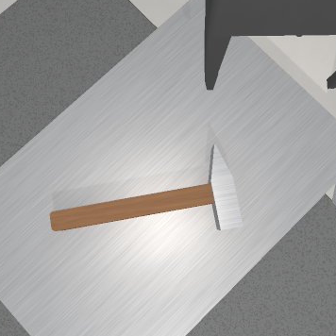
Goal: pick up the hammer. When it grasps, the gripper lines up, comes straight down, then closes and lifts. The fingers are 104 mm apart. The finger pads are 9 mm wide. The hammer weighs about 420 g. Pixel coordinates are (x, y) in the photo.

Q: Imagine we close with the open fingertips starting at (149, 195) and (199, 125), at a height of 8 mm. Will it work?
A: No.
